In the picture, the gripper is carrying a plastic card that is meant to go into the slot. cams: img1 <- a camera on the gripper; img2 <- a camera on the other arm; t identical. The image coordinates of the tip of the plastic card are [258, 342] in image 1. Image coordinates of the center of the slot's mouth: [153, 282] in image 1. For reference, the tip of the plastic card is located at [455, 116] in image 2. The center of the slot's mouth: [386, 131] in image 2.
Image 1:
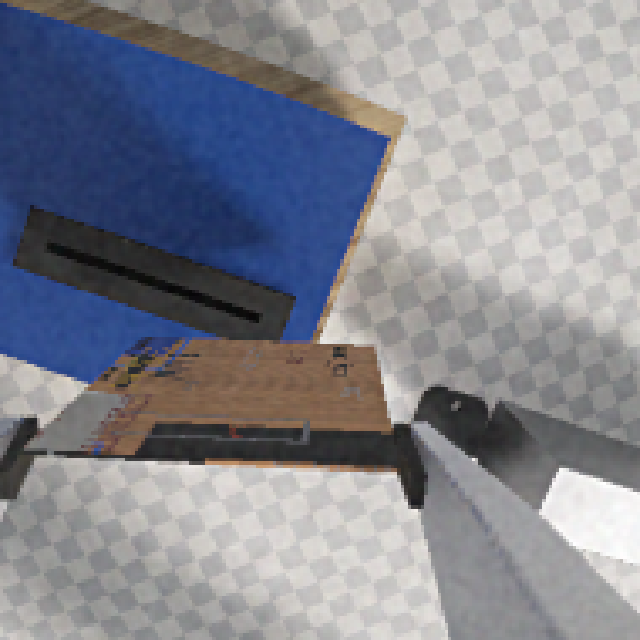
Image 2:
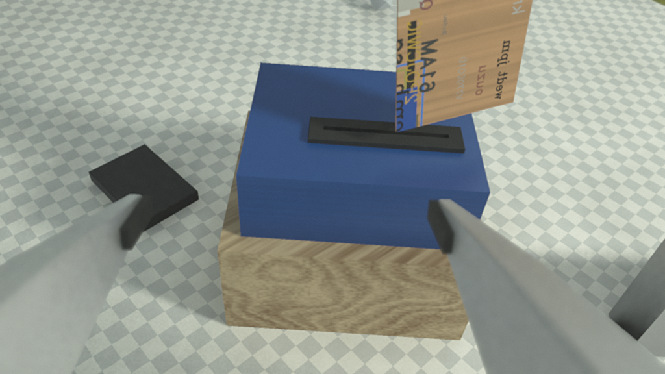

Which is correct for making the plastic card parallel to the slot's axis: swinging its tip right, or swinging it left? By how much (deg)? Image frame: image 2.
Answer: Left, 8°
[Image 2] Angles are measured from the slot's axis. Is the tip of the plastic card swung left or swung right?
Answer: It's swung right.
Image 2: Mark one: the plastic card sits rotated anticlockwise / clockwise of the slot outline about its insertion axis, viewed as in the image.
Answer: anticlockwise
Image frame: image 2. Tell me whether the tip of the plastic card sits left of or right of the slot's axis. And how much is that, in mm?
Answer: Right, 28 mm
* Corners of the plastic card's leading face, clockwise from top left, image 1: [149, 336], [369, 344], [368, 348], [149, 340]
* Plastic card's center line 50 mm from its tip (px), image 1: [233, 396]
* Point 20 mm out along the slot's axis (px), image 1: [145, 298]
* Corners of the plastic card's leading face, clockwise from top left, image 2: [398, 130], [509, 102], [510, 103], [399, 131]
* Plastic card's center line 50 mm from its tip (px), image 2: [466, 6]
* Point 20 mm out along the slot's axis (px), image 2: [392, 94]
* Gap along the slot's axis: 13 mm
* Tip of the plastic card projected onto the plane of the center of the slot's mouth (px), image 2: [448, 140]
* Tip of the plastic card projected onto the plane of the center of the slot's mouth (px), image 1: [256, 329]
